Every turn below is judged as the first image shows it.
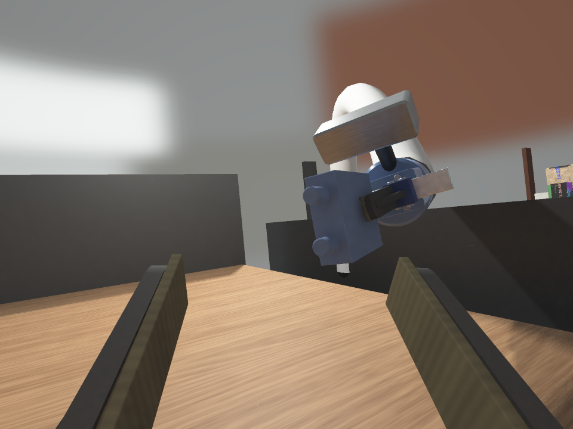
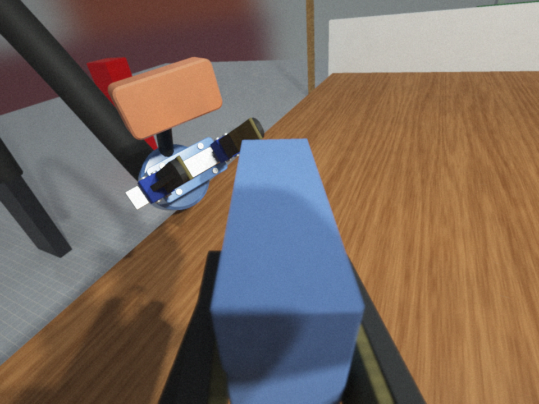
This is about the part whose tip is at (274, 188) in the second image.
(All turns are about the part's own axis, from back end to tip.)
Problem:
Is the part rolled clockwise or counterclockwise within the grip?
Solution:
clockwise

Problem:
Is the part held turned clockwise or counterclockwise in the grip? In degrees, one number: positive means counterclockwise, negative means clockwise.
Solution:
-5
